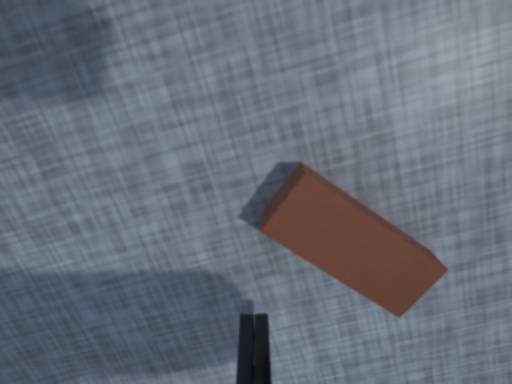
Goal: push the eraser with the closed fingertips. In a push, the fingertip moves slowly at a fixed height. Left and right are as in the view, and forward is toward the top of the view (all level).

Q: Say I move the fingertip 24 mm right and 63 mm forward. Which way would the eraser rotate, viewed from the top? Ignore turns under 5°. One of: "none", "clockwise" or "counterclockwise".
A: clockwise
